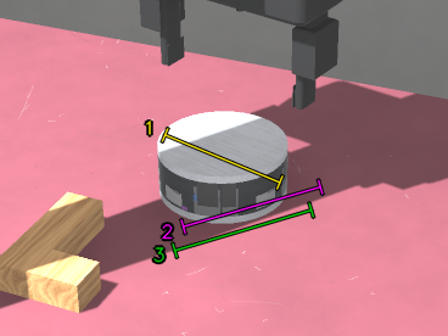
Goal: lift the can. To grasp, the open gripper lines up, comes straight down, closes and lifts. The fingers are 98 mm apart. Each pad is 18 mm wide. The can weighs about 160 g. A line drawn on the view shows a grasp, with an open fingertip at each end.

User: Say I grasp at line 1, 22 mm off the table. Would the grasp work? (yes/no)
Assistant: yes
